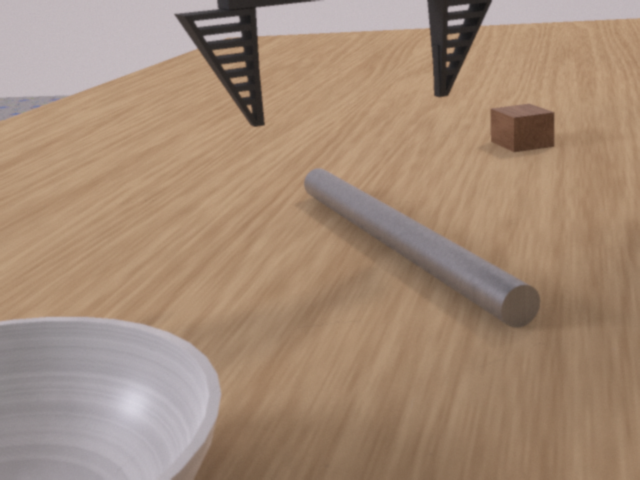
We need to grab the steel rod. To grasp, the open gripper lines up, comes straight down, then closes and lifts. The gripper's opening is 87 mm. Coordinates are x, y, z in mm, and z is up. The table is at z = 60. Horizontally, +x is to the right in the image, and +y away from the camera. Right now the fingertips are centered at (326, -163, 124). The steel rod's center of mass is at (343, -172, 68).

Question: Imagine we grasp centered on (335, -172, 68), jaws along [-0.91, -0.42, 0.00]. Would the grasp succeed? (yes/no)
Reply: yes
